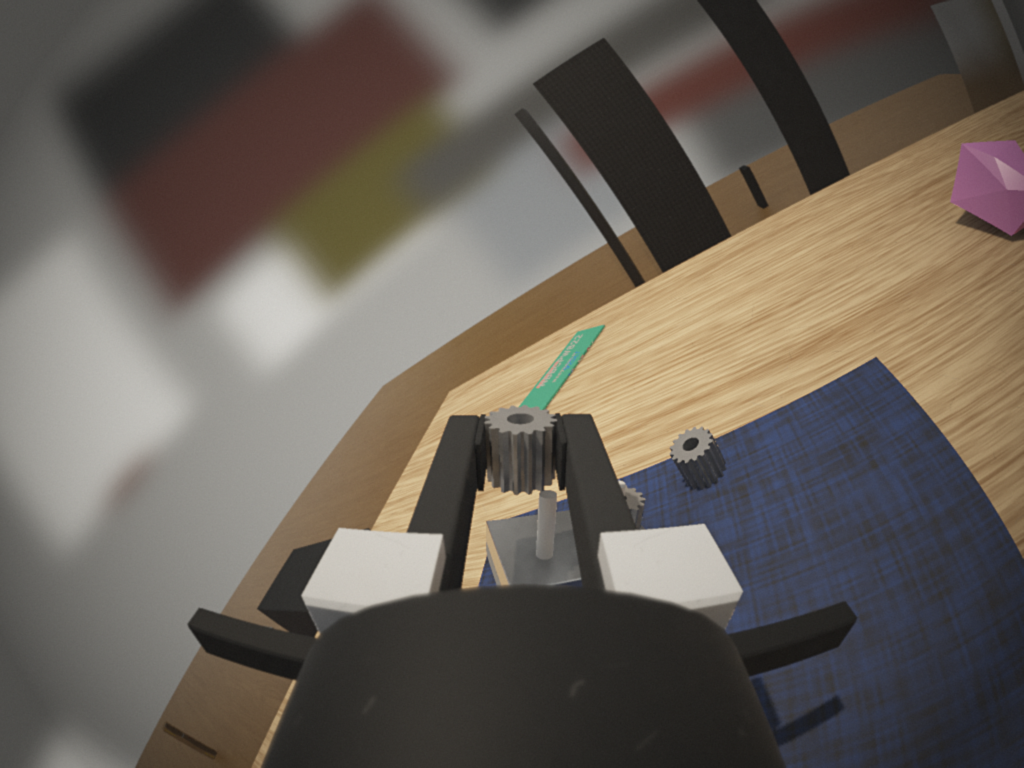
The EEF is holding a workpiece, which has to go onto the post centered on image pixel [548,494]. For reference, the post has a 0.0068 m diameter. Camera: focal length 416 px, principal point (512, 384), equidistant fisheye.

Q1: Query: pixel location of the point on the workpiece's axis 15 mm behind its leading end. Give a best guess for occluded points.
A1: (520, 438)

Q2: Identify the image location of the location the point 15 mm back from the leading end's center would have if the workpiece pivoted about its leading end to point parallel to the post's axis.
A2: (522, 437)

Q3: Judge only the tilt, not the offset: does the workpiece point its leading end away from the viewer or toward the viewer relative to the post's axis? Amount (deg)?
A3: 5° away

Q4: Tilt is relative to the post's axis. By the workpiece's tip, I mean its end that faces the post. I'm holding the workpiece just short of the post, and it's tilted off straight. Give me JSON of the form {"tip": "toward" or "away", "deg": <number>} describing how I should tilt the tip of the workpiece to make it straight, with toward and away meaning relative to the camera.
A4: {"tip": "toward", "deg": 5}

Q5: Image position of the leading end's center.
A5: (521, 476)

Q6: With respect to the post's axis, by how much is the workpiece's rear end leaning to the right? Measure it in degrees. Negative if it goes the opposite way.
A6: -1

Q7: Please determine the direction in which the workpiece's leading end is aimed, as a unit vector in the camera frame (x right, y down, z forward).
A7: [0.02, 0.95, 0.32]

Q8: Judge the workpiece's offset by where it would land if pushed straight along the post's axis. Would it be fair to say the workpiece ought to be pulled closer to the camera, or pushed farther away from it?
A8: pushed

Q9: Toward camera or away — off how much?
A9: 3.4 mm toward the camera.

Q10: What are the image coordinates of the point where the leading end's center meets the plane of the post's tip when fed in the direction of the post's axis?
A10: (520, 497)

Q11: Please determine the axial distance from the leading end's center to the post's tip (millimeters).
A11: 8.8
